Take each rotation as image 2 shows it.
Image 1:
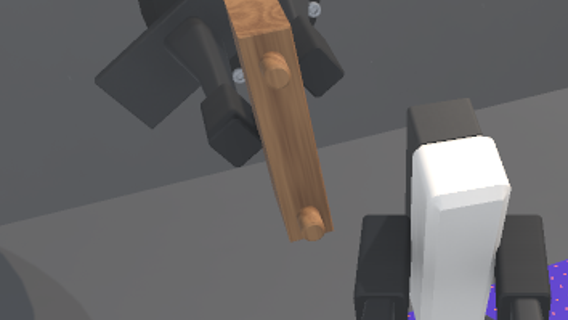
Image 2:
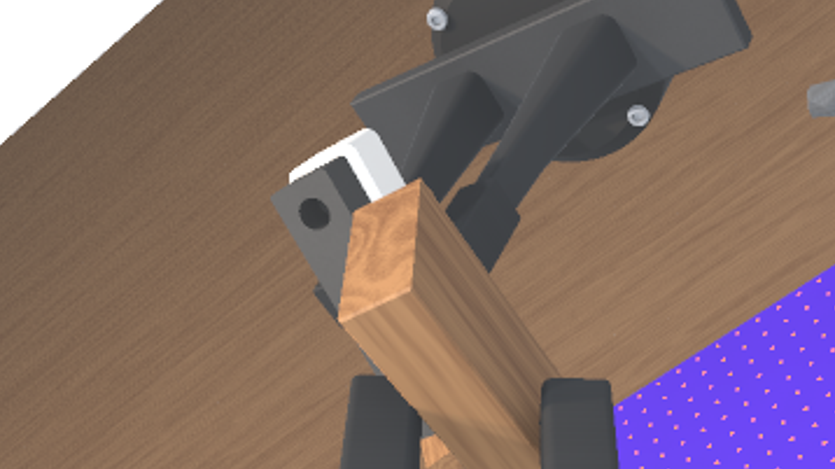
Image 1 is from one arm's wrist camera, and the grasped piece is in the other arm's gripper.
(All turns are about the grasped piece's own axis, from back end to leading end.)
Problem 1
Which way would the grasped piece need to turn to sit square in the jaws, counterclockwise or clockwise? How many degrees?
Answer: Clockwise, 31°

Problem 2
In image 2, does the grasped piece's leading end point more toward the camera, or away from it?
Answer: Away

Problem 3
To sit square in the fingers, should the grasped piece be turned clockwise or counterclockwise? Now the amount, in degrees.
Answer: Clockwise, 31°
